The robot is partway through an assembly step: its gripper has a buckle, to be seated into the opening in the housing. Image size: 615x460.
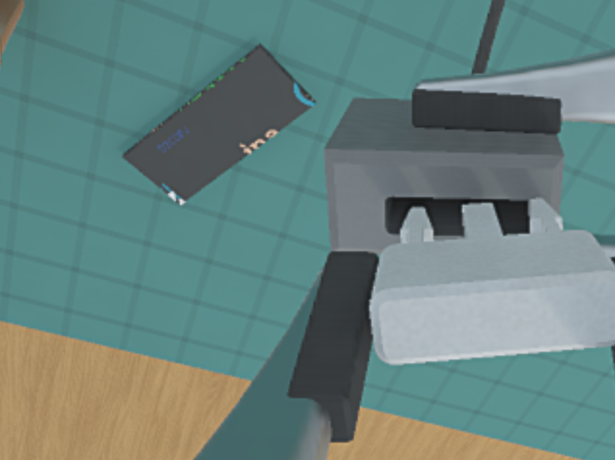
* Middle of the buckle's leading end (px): (478, 220)
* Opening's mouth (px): (461, 217)
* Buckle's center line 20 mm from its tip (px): (486, 256)
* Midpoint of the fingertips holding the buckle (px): (492, 274)
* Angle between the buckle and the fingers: 20 degrees
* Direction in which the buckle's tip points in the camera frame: [-0.07, -0.35, 0.93]
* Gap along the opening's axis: 1 mm
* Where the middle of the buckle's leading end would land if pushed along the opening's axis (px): (478, 218)

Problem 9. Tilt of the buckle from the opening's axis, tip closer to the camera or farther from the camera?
Farther

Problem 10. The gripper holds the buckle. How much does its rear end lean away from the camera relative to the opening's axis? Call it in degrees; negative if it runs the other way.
-8

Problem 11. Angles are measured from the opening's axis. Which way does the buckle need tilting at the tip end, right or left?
Right

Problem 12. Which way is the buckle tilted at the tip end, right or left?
Left

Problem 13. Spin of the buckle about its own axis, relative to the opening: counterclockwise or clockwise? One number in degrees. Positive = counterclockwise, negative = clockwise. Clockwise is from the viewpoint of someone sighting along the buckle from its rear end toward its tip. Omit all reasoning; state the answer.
5

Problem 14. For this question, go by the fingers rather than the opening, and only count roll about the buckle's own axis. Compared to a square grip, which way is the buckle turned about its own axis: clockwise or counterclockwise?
Counterclockwise

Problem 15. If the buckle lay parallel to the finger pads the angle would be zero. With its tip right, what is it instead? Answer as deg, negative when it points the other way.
-5

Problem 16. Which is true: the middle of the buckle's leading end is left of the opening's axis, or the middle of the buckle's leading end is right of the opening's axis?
Right

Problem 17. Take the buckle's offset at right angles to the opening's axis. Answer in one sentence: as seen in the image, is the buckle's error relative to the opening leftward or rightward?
Its error is rightward.
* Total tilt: 8 degrees
